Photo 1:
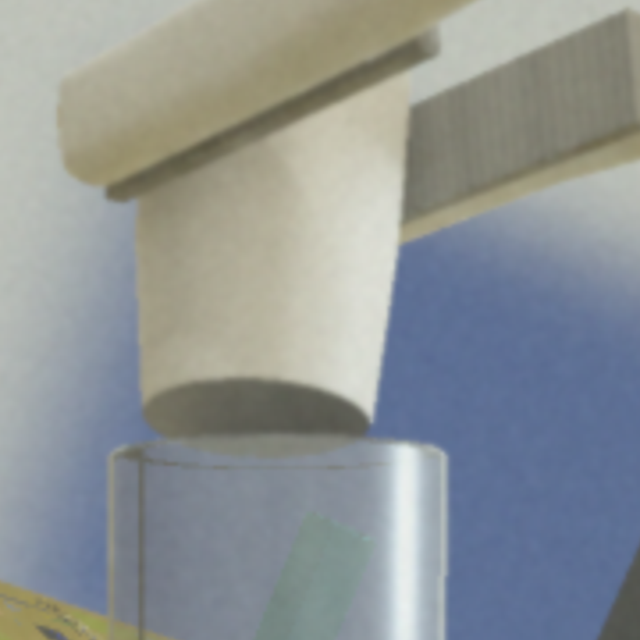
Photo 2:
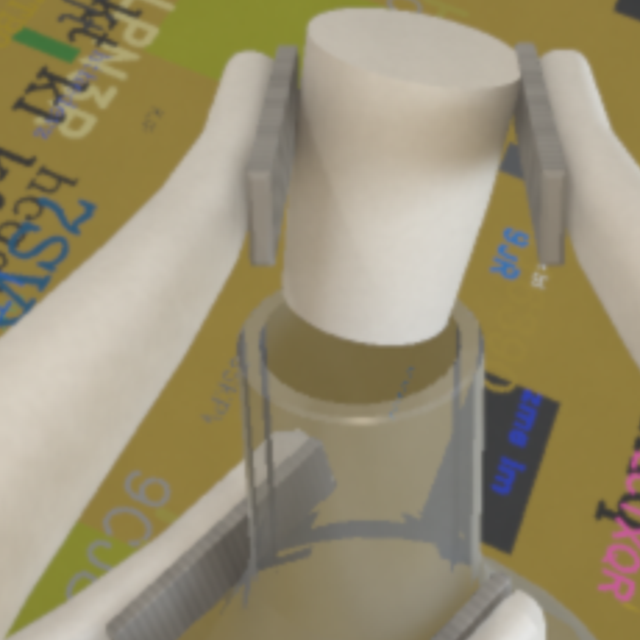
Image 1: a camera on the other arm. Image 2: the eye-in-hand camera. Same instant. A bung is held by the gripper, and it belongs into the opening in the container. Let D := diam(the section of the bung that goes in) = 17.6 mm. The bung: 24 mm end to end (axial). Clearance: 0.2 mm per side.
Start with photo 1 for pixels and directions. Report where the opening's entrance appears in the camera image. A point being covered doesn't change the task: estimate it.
(276, 453)

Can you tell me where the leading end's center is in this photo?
(256, 420)

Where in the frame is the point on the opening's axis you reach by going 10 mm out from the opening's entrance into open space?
(277, 298)

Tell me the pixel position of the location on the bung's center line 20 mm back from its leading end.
(271, 140)

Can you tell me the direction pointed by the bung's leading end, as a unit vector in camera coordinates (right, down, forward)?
[-0.05, 0.98, -0.18]

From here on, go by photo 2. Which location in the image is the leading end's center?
(365, 299)

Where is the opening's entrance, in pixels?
(360, 338)

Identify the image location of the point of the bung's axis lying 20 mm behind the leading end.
(406, 94)

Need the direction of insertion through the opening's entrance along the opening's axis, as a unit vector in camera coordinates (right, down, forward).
[0.02, 0.89, 0.45]

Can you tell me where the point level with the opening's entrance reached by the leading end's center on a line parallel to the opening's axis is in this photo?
(365, 321)

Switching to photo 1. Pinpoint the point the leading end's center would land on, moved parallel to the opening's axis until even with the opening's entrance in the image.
(256, 457)

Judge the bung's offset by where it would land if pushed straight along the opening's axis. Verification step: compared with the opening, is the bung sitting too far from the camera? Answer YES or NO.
YES

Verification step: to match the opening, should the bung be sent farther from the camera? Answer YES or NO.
NO

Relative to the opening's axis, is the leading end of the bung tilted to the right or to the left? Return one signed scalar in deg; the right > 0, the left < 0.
-3

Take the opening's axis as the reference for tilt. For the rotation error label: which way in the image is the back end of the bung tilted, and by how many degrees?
Right, 3°

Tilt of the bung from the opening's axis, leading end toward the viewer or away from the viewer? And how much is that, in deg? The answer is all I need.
Toward, 13°

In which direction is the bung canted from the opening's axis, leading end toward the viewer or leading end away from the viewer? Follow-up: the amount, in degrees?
Toward, 13°
